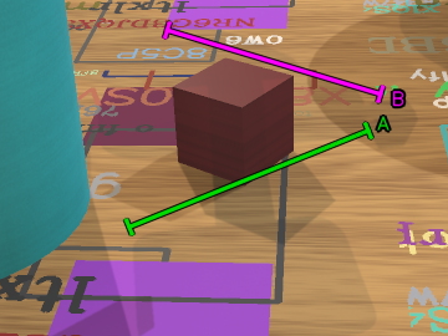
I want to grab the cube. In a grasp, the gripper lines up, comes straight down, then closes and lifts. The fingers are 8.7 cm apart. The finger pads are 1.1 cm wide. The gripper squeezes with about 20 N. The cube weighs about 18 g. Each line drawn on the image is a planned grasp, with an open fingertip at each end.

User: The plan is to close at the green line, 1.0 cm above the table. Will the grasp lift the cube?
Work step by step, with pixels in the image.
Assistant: Open fingertips: (129, 227) and (368, 130)
Way in: clear.
Between the pads: nothing. They close 0.5 cm to the side of it.
Answer: No
